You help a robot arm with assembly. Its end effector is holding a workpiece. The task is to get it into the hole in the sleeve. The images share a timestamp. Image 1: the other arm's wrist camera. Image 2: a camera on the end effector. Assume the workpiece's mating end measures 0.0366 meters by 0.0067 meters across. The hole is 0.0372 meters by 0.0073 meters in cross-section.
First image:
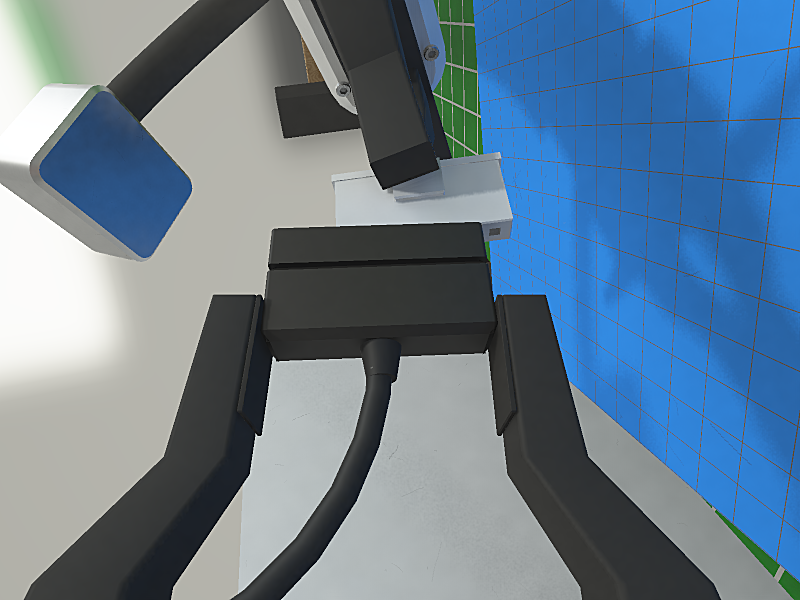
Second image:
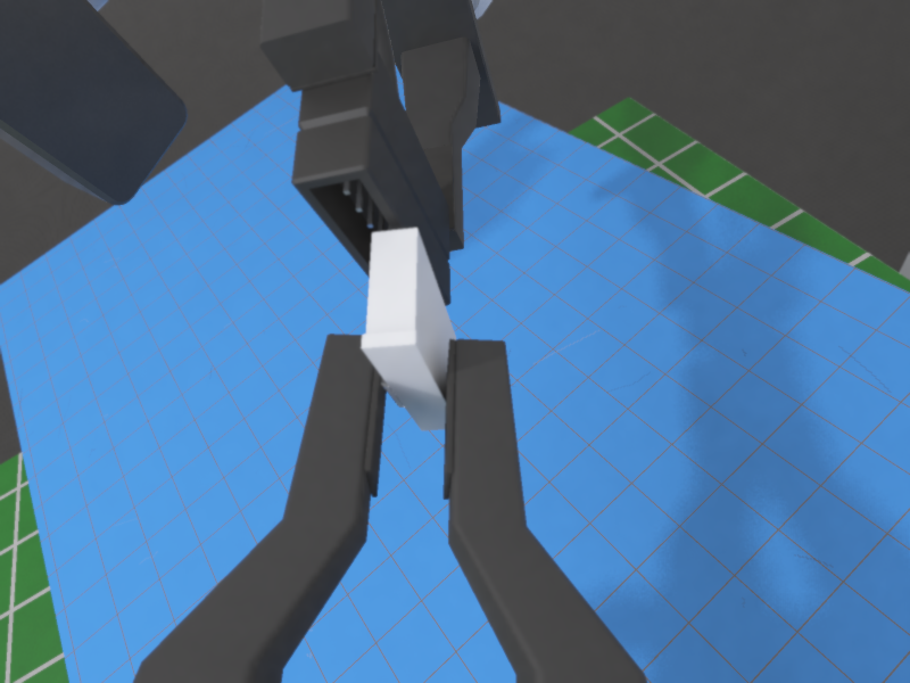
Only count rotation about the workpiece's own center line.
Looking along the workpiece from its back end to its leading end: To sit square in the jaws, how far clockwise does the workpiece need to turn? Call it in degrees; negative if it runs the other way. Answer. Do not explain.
12

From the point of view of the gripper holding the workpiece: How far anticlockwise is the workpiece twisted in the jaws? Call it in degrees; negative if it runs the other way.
12

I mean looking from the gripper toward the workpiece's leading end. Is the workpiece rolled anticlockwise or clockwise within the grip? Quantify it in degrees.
anticlockwise, 12 degrees
